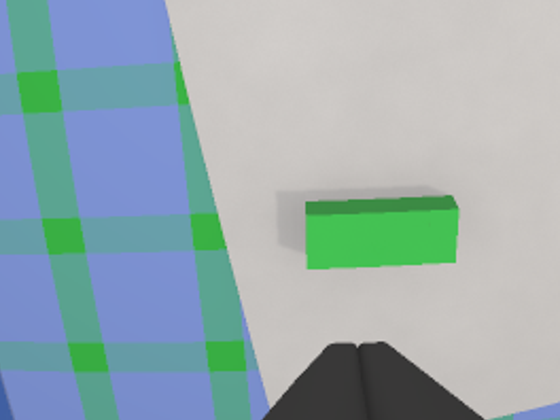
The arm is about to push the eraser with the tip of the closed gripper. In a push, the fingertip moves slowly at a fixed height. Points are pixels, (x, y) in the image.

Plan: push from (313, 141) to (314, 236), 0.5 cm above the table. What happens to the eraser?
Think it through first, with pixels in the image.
In the image, it goes mostly down.
The center of mass is at (380, 232).
The push's line passes left of the center of mass.
Pushing down, left of the center of mass, turns it counterclockwise.
Answer: It slides, and turns counterclockwise by about 25° (seen from above).
